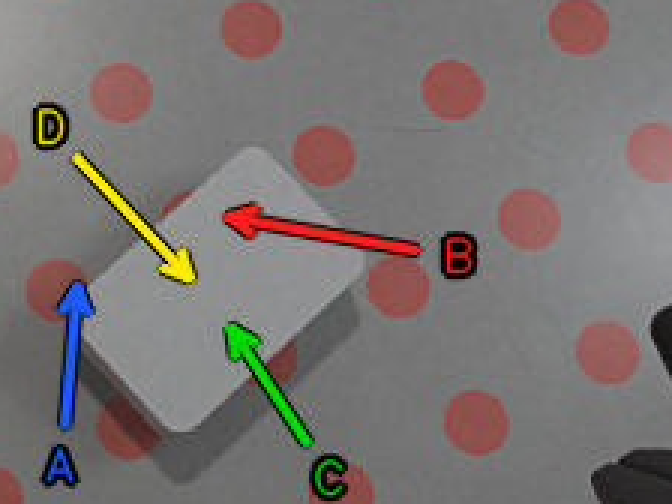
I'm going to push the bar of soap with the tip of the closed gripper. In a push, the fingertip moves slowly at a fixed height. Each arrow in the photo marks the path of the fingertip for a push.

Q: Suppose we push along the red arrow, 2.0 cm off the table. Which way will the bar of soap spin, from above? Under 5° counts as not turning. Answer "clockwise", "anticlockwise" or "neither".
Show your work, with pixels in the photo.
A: The push goes from (416, 250) to (229, 217).
In the photo, it goes mostly left.
The center of mass is at (210, 294). Projected to the push's height, it's at (213, 290).
The push's line passes above the center of mass.
Pushing left, above the center of mass, turns it counterclockwise.
Answer: anticlockwise
